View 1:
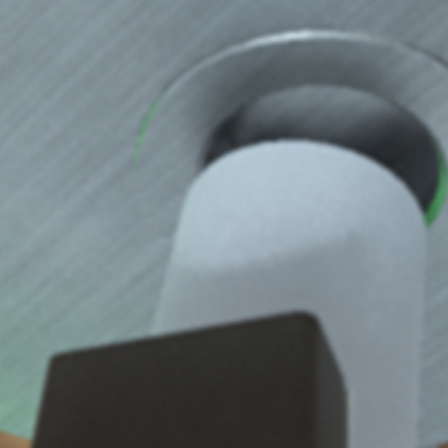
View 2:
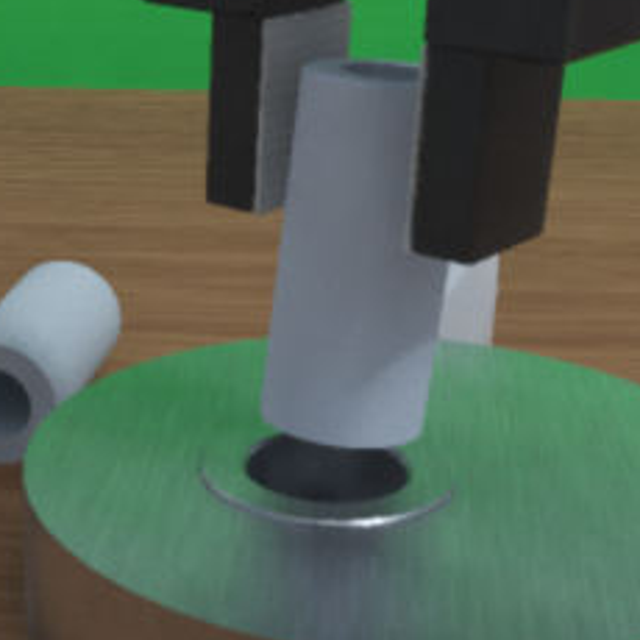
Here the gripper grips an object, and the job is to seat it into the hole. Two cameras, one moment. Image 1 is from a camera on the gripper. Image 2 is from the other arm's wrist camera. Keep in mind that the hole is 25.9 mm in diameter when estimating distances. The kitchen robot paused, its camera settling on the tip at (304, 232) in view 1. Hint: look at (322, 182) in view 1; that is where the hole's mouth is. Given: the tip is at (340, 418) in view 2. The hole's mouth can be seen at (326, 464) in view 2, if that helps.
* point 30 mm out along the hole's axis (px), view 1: (318, 410)
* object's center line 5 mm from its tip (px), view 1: (298, 267)
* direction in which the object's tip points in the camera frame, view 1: [0.07, -0.66, 0.75]
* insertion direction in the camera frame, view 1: [-0.01, -0.66, 0.75]
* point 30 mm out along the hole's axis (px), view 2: (340, 284)
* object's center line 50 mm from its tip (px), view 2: (387, 94)
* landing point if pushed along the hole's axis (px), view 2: (337, 463)
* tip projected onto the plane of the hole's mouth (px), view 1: (305, 179)
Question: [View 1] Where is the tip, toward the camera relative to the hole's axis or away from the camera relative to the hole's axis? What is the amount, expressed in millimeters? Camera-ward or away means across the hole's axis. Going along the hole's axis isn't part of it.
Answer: 0 mm
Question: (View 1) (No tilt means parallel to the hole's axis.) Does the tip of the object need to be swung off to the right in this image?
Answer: No.
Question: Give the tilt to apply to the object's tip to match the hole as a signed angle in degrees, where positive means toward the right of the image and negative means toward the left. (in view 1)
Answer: -4.9°
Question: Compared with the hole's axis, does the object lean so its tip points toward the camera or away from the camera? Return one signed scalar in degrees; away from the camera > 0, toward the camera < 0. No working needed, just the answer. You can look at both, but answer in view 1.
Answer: -0.3
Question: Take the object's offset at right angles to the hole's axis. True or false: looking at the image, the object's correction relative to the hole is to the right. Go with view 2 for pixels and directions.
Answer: False
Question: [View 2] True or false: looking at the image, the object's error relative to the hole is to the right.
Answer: True
